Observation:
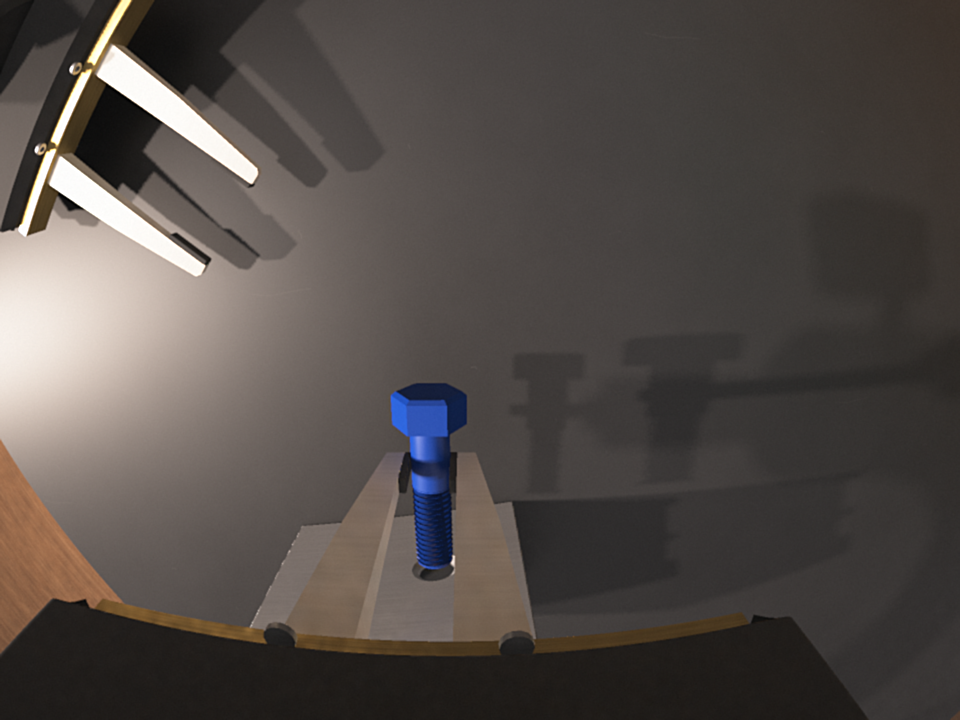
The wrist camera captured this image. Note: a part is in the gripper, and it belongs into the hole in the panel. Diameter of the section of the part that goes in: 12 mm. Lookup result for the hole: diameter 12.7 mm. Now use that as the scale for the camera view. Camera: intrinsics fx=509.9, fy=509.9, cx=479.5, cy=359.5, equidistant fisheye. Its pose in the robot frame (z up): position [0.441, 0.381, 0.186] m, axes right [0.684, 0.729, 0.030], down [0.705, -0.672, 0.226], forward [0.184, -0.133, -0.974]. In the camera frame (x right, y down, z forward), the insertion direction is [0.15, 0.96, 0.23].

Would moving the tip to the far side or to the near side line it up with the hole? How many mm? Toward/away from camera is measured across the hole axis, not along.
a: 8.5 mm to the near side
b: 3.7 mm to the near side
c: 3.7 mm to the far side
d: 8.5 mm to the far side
d

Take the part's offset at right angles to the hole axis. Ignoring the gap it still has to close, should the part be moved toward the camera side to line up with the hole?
No
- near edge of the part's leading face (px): (437, 569)

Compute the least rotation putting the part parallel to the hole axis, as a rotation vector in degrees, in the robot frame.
[0, -1, 9]
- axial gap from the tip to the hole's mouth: 9.0 mm

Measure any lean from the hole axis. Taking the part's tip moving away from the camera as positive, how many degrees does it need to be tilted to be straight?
-2°

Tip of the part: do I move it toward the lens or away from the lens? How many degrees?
Toward the lens, 2°
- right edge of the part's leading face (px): (452, 557)
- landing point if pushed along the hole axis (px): (440, 580)

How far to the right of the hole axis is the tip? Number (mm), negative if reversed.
0.5
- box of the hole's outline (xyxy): [417, 556, 453, 577]
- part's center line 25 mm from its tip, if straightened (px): (419, 493)

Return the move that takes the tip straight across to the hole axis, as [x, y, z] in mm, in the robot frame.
[-1.1, -1.7, -8.3]
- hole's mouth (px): (435, 566)
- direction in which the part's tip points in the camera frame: [0.00, 0.97, 0.24]

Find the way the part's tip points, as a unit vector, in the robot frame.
[0.73, -0.68, -0.01]
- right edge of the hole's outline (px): (453, 562)
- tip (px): (435, 559)
